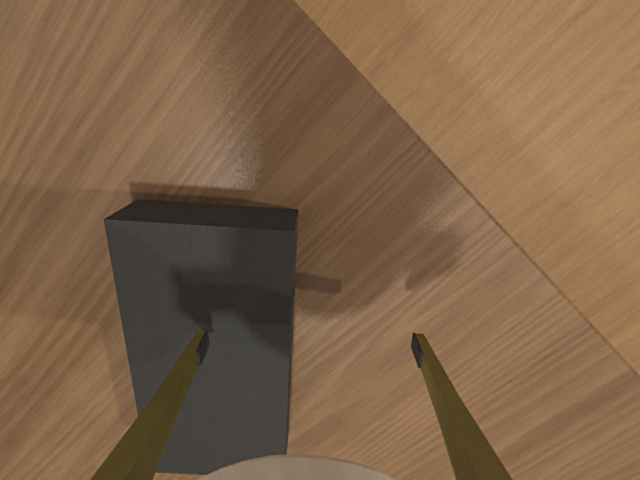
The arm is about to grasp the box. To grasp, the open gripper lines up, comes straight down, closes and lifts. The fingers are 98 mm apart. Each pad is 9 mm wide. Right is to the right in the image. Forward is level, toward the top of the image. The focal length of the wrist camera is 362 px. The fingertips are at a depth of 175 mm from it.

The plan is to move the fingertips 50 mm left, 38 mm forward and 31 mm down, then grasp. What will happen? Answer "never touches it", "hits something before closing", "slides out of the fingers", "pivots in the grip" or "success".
success

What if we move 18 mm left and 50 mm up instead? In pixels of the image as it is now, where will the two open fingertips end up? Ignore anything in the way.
(120, 425) and (394, 428)

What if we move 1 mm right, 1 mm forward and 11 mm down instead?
(218, 322) and (409, 323)

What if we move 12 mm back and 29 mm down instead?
(226, 321) and (397, 323)

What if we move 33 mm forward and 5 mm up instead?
(196, 282) and (421, 285)

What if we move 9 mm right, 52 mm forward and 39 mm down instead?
(236, 211) and (422, 212)

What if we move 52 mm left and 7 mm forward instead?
(98, 326) and (304, 328)

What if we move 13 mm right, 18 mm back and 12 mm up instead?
(234, 384) and (441, 386)
